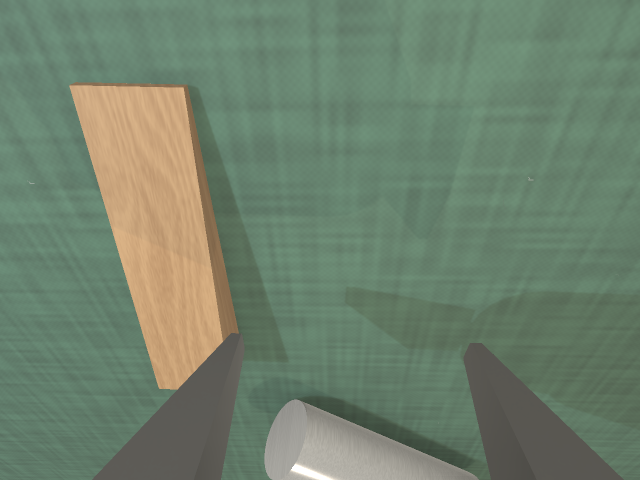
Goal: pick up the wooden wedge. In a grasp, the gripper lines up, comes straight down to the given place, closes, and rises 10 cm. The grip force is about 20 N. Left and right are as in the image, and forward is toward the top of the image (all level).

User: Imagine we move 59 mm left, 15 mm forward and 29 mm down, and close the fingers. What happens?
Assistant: It's held firmly, and lifts cleanly.

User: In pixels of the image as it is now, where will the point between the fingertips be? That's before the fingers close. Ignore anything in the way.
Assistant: (186, 244)

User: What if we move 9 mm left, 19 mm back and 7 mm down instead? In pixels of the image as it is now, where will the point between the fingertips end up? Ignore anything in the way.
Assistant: (324, 360)

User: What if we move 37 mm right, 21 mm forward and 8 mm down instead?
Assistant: (486, 279)
